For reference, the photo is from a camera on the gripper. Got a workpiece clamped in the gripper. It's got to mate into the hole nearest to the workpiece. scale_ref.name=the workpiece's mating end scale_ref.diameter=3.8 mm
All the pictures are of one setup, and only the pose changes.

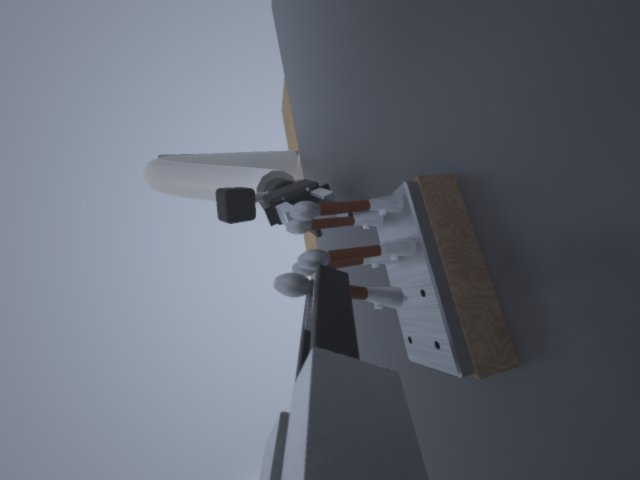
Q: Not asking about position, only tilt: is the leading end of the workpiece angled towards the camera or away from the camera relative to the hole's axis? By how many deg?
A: 13° away
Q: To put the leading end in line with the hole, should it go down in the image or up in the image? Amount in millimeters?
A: 1.3 mm up

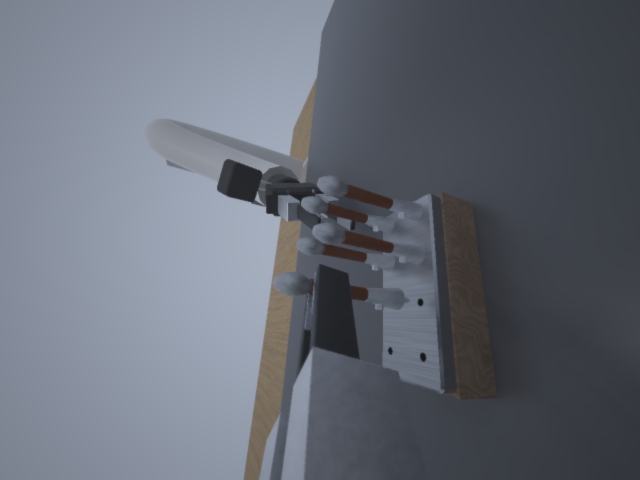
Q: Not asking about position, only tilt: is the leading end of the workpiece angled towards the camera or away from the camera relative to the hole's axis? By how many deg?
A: 0°
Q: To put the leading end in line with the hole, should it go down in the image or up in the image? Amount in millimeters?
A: 0.0 mm

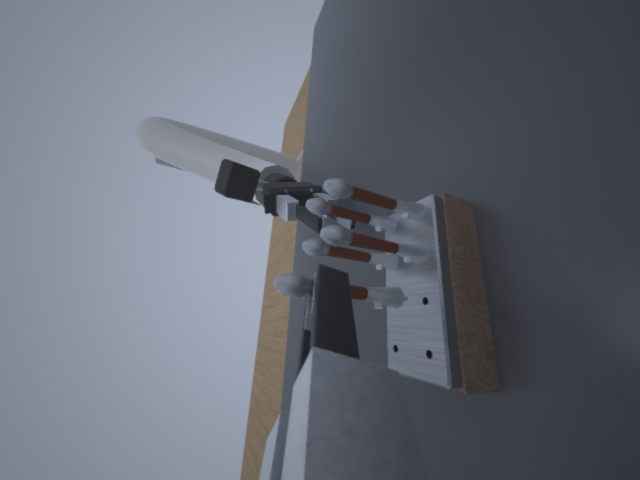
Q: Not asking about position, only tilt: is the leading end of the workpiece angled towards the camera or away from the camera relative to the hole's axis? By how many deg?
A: 0°

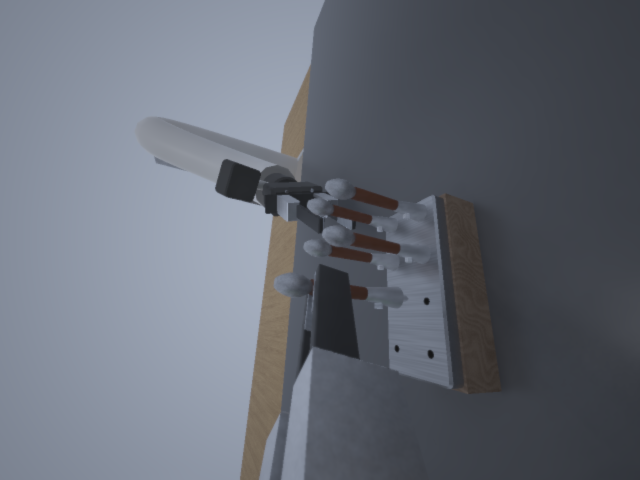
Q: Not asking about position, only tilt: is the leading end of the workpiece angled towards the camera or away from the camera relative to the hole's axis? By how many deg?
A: 0°
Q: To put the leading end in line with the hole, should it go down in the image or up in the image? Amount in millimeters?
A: 0.0 mm

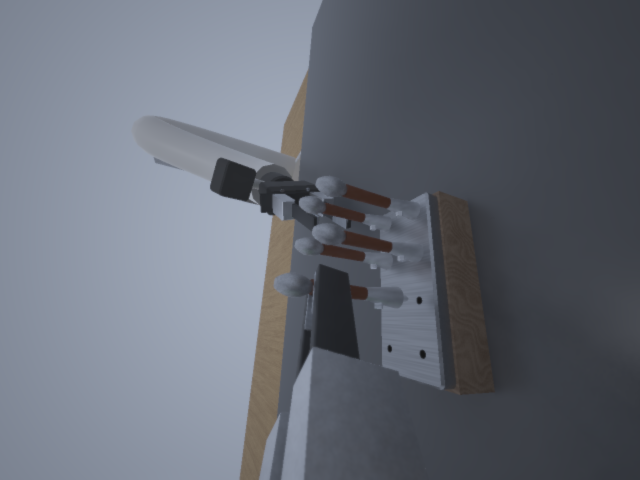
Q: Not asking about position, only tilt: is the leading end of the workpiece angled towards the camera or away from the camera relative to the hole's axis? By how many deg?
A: 0°
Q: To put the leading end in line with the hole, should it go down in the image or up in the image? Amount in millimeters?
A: 0.1 mm down

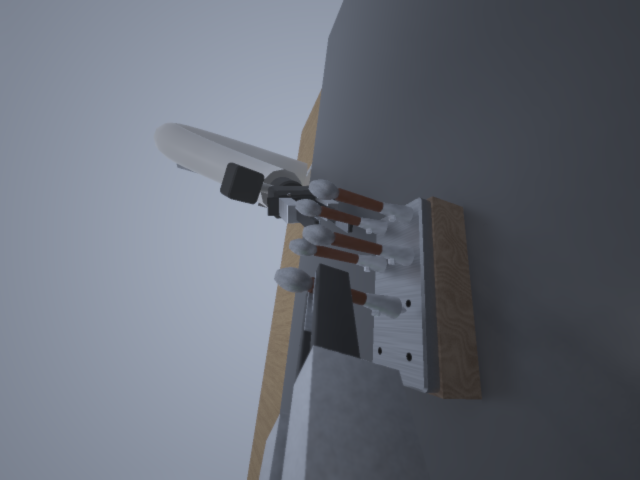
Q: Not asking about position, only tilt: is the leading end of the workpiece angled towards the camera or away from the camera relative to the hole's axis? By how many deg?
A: 3° away
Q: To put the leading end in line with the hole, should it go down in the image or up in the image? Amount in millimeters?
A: 4.0 mm up

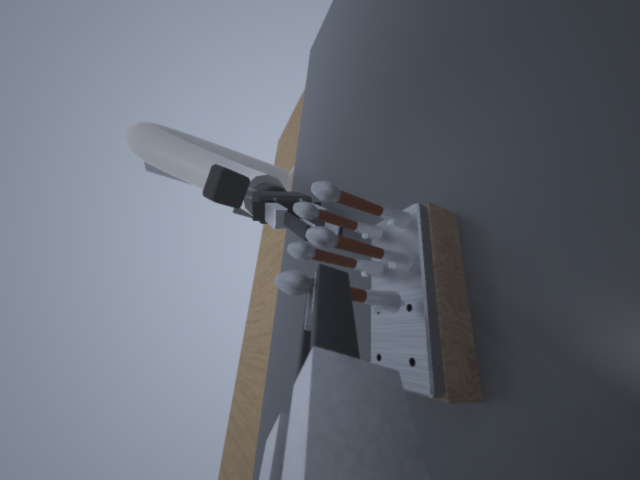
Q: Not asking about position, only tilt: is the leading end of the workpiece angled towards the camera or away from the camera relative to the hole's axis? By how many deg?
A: 0°
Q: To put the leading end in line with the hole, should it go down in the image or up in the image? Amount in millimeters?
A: 1.6 mm down

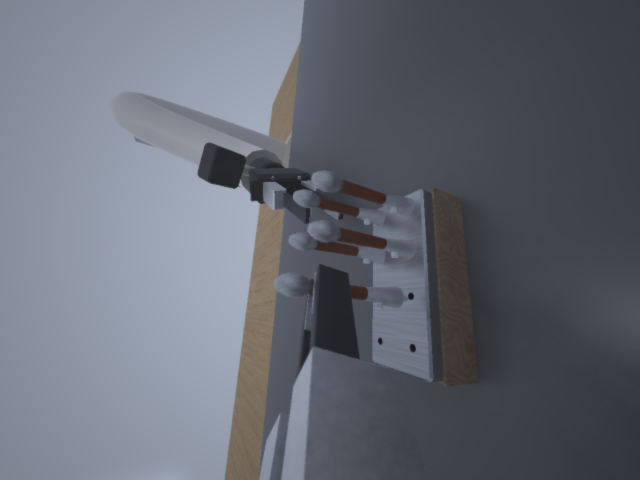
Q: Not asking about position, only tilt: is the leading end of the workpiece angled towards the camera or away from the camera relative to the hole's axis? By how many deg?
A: 3° towards
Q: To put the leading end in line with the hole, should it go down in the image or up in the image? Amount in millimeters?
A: 1.6 mm up
